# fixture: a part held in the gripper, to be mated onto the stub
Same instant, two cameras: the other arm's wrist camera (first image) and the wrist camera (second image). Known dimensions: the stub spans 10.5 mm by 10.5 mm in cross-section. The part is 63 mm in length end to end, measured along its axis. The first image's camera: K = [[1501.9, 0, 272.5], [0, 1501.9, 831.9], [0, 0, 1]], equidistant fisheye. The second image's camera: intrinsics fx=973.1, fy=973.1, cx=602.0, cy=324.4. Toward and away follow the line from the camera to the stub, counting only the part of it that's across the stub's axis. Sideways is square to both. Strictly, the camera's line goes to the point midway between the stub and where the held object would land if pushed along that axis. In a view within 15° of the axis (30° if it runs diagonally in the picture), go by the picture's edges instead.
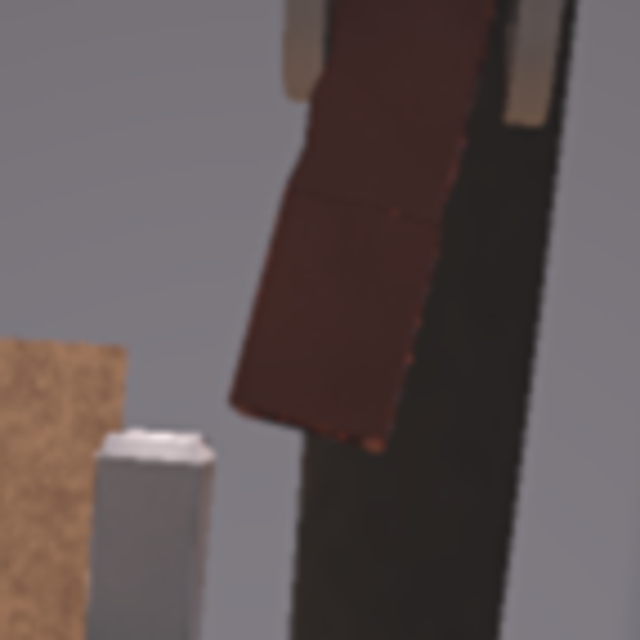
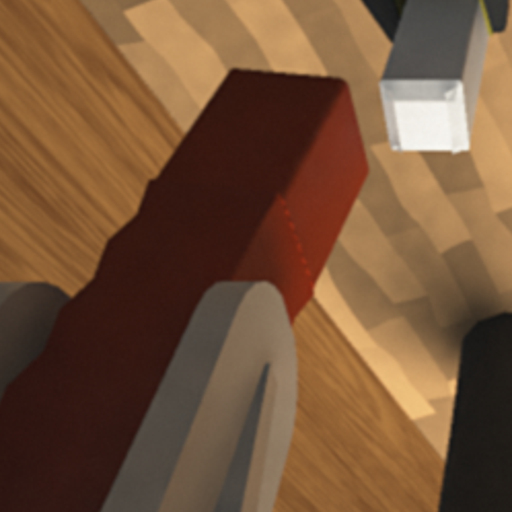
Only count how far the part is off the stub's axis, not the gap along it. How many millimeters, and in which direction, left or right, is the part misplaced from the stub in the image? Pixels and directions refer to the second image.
14 mm, left

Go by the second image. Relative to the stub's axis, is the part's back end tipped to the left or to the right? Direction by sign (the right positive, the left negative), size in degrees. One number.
-5

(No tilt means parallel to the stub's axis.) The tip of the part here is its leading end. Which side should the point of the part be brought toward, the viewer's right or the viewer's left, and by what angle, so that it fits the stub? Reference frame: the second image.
The viewer's left, 5°

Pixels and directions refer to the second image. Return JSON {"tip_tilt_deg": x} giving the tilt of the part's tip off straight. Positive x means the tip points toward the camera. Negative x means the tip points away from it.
{"tip_tilt_deg": 9}

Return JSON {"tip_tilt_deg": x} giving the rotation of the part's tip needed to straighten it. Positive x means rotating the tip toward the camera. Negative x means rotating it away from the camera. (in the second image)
{"tip_tilt_deg": -9}
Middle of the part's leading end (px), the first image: (308, 429)
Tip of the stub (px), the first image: (158, 436)
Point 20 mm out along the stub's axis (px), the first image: (175, 237)
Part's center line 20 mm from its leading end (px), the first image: (359, 235)
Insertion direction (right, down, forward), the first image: [-0.09, 0.95, 0.31]
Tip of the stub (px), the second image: (423, 124)
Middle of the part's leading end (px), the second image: (302, 122)
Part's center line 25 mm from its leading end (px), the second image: (222, 262)
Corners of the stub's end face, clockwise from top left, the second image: (383, 93), (454, 93), (461, 153), (394, 153)
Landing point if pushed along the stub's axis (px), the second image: (306, 113)
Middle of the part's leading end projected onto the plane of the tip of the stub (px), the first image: (306, 450)
